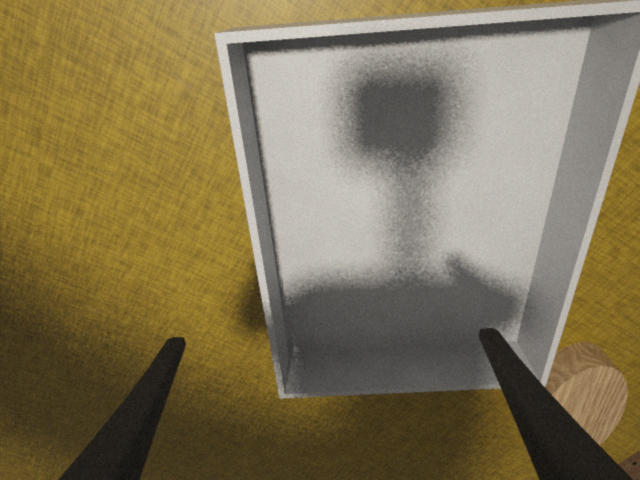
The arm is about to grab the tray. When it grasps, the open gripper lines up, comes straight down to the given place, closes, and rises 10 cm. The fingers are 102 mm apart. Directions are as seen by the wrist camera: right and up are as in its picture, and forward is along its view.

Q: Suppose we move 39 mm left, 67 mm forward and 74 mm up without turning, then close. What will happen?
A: It's held firmly, and lifts cleanly.

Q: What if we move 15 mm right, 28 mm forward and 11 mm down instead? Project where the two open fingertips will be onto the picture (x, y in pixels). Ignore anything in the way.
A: [242, 349] and [487, 342]

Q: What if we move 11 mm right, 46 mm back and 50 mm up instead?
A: [168, 176] and [606, 160]

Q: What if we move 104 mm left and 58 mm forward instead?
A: [13, 312] and [219, 305]

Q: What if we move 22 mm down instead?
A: [185, 405] and [479, 397]

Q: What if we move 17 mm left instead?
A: [137, 341] and [430, 332]

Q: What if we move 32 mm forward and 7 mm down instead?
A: [210, 337] and [449, 331]

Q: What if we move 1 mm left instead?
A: [182, 341] and [476, 332]

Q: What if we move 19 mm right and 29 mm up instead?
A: [240, 258] and [534, 248]
